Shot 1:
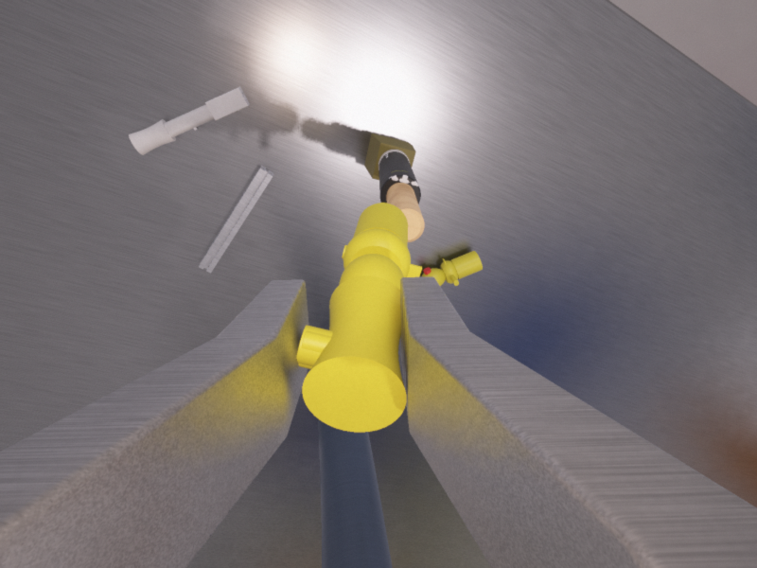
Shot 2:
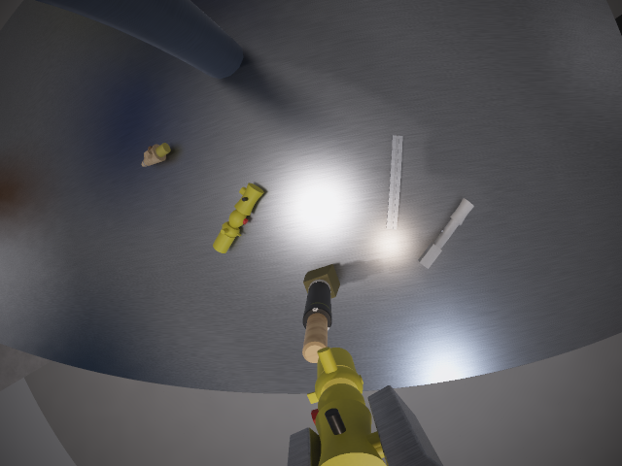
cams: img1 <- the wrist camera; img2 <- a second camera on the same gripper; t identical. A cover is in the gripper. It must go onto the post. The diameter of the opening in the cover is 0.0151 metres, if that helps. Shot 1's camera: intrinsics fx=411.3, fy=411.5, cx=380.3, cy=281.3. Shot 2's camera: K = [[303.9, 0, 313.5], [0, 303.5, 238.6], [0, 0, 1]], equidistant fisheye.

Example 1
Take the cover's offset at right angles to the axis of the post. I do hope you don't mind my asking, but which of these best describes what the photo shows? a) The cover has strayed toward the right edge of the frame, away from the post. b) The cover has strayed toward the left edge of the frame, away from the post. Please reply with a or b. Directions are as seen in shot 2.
a
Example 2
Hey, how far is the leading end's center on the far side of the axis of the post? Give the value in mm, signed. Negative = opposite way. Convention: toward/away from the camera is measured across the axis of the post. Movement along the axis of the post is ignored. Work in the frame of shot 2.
-1
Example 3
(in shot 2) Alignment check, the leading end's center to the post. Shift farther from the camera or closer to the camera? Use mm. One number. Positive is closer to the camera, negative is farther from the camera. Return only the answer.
-1
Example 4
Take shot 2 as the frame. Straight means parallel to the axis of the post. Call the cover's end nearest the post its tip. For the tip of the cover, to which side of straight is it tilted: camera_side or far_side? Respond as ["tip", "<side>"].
["tip", "far_side"]
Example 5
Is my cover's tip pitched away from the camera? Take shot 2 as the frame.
Yes.
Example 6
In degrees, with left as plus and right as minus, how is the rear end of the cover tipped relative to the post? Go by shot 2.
-2°
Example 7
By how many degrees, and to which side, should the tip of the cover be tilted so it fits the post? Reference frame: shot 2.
2° to the right
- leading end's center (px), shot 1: (382, 226)
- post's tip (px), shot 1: (407, 227)
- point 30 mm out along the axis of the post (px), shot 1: (413, 257)
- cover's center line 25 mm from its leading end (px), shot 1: (377, 258)
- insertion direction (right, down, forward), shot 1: [-0.01, -0.44, 0.90]
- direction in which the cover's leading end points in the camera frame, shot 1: [0.07, -0.51, 0.86]
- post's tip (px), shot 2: (315, 353)
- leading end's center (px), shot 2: (335, 363)
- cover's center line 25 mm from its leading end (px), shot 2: (338, 386)
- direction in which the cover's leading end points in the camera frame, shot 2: [0.01, -0.01, 1.00]
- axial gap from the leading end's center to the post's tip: 13 mm
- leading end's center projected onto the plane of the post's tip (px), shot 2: (334, 351)
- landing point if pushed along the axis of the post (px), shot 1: (382, 215)
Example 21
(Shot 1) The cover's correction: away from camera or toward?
Away from the camera.
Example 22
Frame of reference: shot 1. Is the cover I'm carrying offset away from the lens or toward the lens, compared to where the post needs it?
It's offset toward the lens.
